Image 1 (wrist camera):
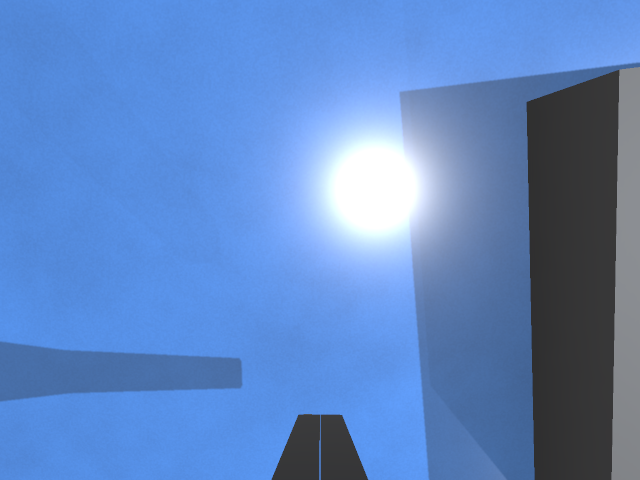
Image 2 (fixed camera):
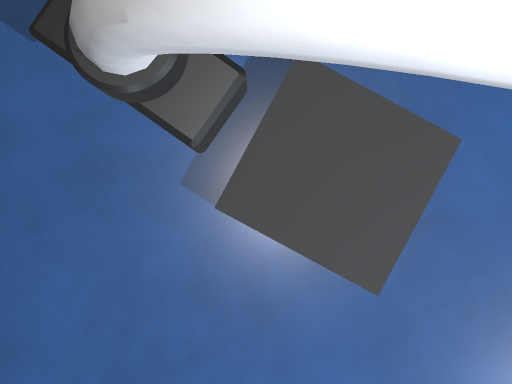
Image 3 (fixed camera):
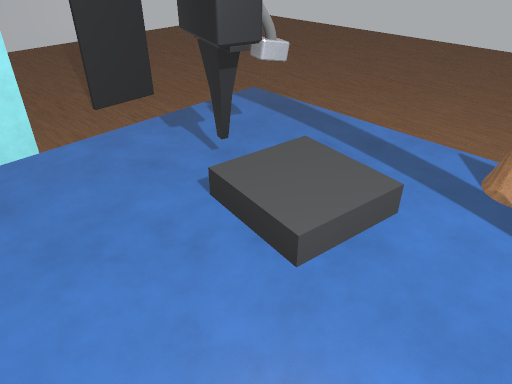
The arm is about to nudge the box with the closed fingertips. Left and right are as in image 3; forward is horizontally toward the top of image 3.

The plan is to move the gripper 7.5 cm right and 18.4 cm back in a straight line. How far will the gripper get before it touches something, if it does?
About 6.6 cm
